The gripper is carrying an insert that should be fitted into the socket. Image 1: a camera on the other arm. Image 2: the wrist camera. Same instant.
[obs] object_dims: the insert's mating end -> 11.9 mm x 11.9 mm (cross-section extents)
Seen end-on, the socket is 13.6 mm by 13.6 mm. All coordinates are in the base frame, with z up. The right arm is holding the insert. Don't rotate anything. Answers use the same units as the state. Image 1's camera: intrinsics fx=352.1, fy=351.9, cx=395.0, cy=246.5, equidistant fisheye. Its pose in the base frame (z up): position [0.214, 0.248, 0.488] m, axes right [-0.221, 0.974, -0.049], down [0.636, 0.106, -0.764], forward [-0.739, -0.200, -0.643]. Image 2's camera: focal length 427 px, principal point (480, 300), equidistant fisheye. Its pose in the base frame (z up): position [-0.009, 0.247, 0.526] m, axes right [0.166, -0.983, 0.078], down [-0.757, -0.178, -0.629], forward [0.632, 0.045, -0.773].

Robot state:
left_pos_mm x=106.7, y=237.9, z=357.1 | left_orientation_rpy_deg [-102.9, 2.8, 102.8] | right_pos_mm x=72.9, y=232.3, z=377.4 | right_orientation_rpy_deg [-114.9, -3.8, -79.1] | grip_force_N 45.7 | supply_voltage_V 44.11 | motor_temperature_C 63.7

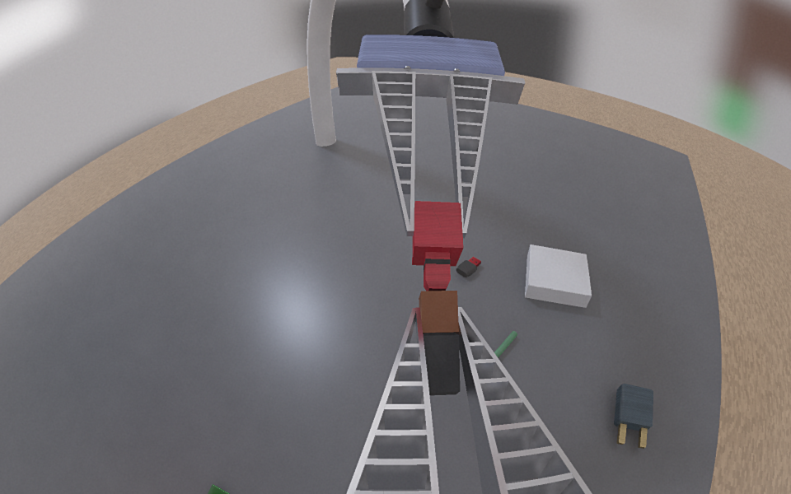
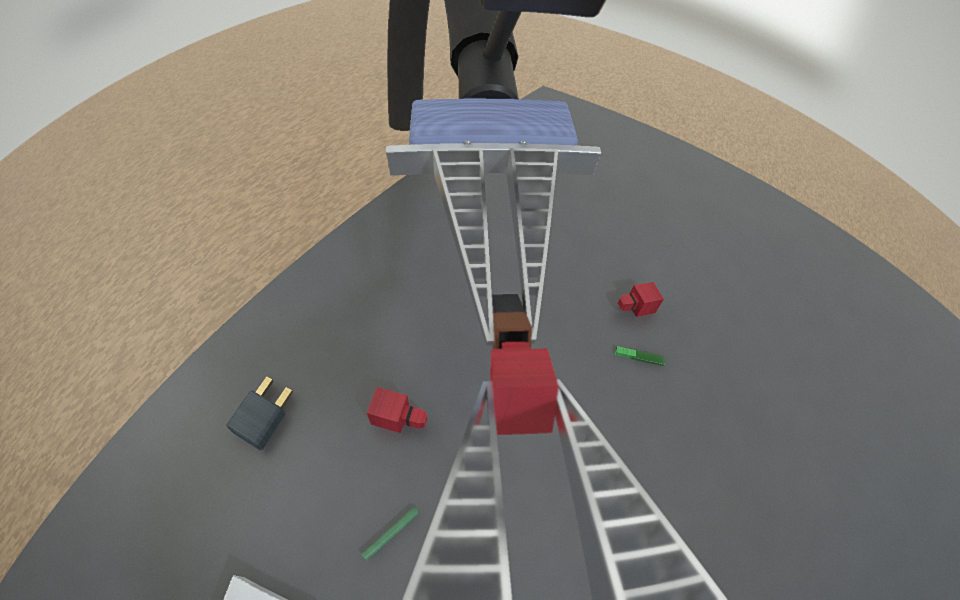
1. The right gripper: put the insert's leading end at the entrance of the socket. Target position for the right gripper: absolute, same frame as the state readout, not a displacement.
x=75.3, y=232.9, z=377.7
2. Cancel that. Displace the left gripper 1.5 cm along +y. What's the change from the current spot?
x=0.0, y=15.0, z=0.0
